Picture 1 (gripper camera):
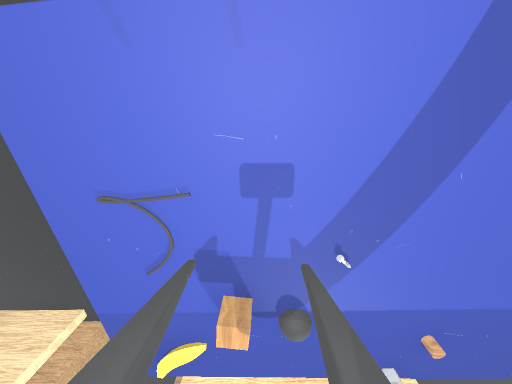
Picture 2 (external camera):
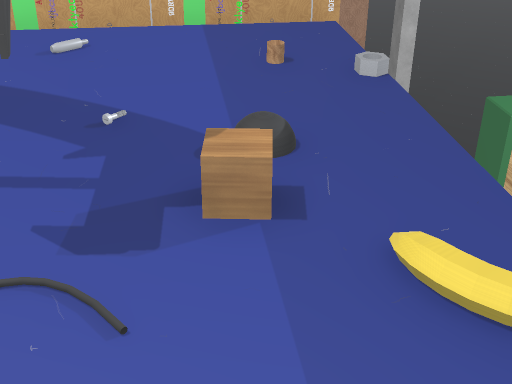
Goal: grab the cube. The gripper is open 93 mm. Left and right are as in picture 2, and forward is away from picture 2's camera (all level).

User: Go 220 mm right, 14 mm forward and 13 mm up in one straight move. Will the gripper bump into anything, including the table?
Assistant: No
